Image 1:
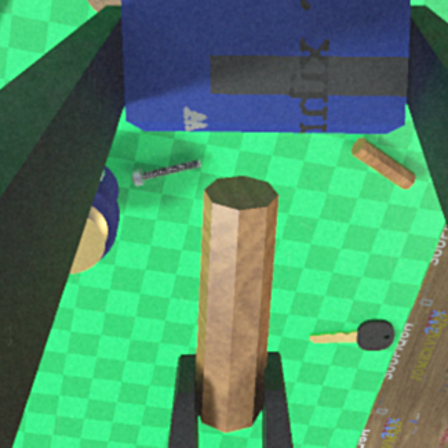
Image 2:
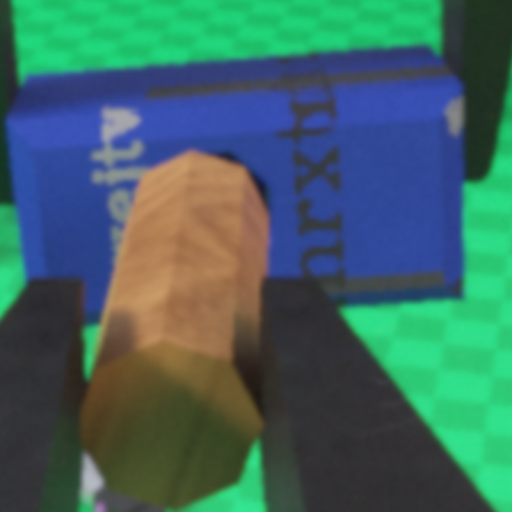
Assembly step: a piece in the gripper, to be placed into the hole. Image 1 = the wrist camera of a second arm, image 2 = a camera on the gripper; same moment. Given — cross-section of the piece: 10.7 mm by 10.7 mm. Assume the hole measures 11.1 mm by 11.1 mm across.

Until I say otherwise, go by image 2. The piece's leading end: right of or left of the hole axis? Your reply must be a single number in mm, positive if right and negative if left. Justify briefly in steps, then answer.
Leading end at [197, 219], hole at [208, 218]
Gap along the axis ≈ 11.2 mm
Pushed straight in, it lands at [195, 185]
Its miss has a component of 12.3 px left
Scale that way ≈ 11.4 px/mm
Offset = 12.3 / 11.4 = 1.1 mm
Answer: -1.1

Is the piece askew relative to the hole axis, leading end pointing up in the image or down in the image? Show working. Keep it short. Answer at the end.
Leading end at [197, 219]
30 mm back along its center line: [177, 364]
If it were straight, that would be at [202, 341]
The difference has a component of 24.1 px down in the image
At about 14.31 px/mm, that's 24.1 / 14.31 = 1.7 mm
Its back end leans asin(1.7 / 30) = 3° that way, so its leading end points up in the image
Answer: up

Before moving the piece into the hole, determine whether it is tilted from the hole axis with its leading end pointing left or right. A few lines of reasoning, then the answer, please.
Leading end at [197, 219]
30 mm back along its center line: [177, 364]
If it were straight, that would be at [202, 341]
The difference has a component of 25.4 px left
At about 15.2 px/mm, that's 25.4 / 15.2 = 1.7 mm
Its back end leans asin(1.7 / 30) = 3° that way, so its leading end points right
Answer: right

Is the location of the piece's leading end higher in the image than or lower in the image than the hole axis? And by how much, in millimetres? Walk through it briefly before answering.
Leading end at [197, 219], hole at [208, 218]
Gap along the axis ≈ 11.2 mm
Pushed straight in, it lands at [195, 185]
Its miss has a component of 32.7 px up in the image
Scale that way ≈ 11.08 px/mm
Offset = 32.7 / 11.08 = 3.0 mm
Answer: higher, 3.0 mm
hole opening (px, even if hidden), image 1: [247, 116]
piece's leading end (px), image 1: [241, 192]
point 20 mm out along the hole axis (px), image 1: [247, 235]
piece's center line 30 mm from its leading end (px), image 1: [231, 357]
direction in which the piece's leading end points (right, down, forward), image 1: [0.06, -0.96, -0.27]
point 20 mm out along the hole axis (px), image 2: [212, 286]
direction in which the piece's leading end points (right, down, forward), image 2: [0.06, -0.40, 0.91]
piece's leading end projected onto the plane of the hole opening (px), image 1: [241, 122]

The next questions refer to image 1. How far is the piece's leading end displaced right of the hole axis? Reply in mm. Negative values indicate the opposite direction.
-1.0
